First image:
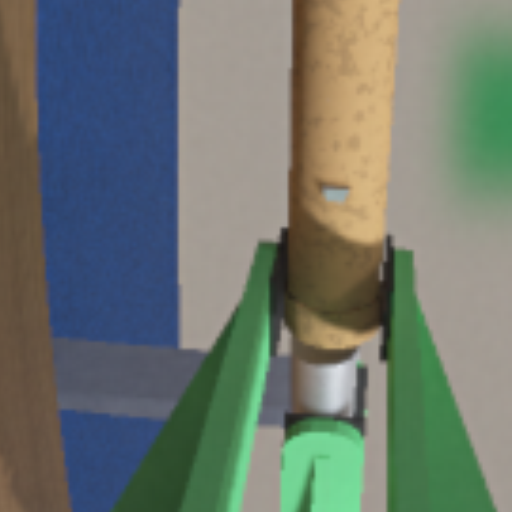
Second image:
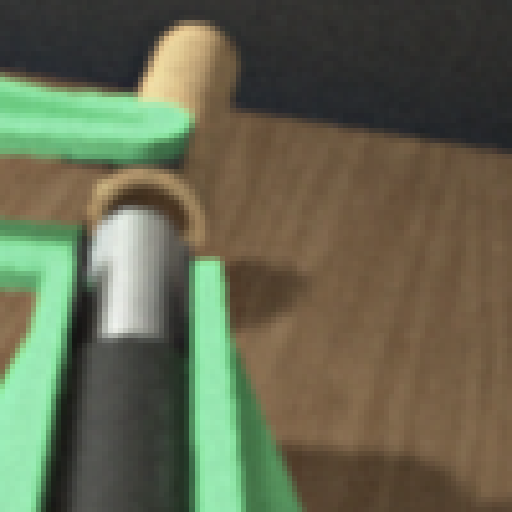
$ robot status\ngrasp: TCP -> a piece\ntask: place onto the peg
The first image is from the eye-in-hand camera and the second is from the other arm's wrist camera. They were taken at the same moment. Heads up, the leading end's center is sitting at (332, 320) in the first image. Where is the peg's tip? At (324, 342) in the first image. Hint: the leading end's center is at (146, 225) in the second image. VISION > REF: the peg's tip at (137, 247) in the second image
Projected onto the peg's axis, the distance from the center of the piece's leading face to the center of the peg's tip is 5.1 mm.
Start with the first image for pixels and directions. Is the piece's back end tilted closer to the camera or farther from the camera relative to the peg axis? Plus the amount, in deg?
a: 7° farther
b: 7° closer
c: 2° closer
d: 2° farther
a
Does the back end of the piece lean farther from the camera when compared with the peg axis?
Yes
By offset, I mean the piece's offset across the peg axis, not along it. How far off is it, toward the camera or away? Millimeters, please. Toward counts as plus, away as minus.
-1 mm
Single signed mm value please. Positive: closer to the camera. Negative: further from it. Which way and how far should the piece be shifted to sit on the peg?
1
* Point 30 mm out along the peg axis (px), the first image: (328, 226)
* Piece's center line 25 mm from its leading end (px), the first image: (336, 213)
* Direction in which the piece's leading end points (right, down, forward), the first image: [-0.04, 0.94, 0.35]
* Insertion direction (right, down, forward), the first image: [-0.04, 0.89, 0.46]
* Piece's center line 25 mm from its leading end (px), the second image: (166, 161)
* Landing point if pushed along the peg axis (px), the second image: (146, 240)
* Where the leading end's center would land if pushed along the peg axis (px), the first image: (331, 338)
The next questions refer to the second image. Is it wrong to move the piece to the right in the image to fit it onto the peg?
Yes
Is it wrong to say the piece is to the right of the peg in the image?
No
